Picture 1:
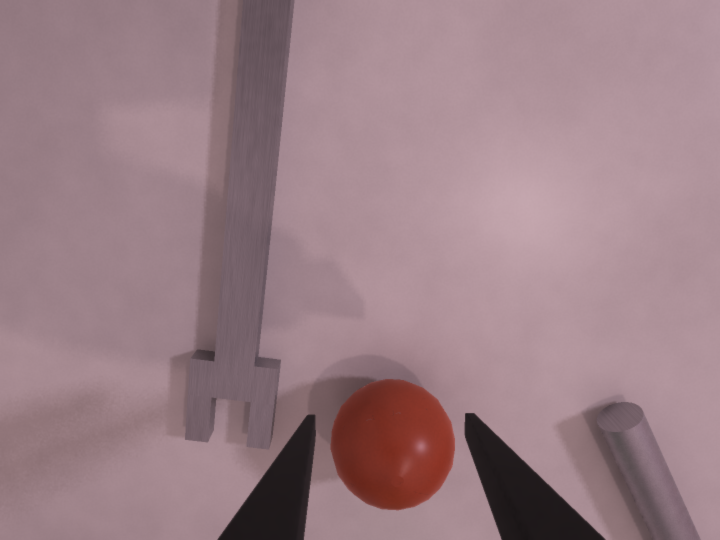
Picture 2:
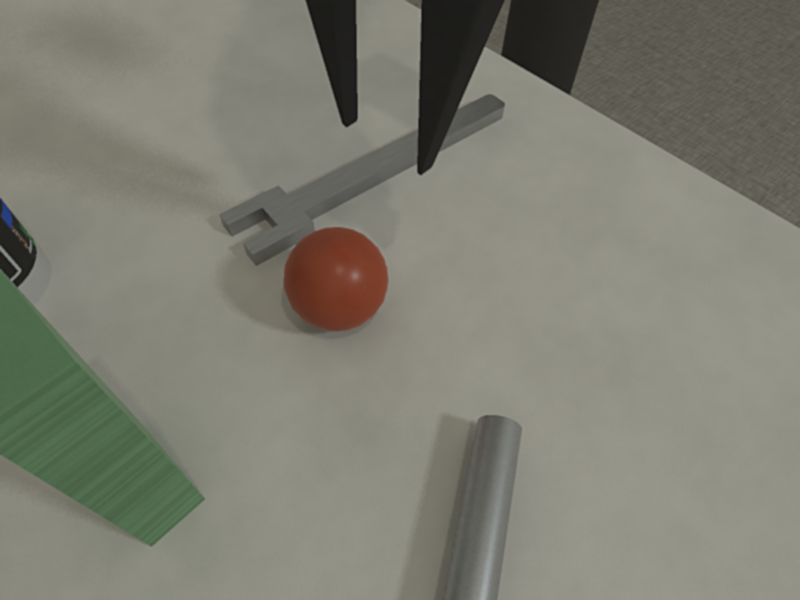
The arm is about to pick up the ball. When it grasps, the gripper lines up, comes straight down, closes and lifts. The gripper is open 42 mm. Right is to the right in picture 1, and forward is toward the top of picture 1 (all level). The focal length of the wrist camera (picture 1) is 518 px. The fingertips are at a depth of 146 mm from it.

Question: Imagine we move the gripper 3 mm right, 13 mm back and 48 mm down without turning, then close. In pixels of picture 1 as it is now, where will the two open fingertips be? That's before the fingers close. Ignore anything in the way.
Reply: (332, 388) and (443, 387)

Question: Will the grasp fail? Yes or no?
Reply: Yes
